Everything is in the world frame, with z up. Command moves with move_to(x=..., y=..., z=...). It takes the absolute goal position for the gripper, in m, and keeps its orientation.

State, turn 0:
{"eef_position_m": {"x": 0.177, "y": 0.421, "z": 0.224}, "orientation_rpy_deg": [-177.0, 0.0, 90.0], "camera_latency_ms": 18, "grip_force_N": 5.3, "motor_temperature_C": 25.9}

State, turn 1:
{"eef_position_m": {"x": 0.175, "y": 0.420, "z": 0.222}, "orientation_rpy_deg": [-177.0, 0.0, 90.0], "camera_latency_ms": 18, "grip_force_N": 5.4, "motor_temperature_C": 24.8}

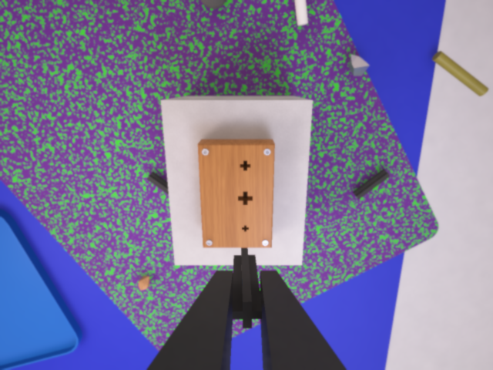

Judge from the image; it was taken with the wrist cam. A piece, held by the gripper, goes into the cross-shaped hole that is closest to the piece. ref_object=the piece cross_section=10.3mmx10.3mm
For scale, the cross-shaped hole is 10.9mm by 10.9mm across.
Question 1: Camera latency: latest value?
18 ms

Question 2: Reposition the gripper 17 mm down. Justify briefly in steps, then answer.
Now at {"x": 0.175, "y": 0.420, "z": 0.222}
Move by {"x": 0.000, "y": 0.000, "z": -0.017}
x: 0.175 + 0.000 = 0.175
y: 0.420 + 0.000 = 0.420
z: 0.222 - 0.017 = 0.205
Answer: move_to(x=0.175, y=0.420, z=0.205)
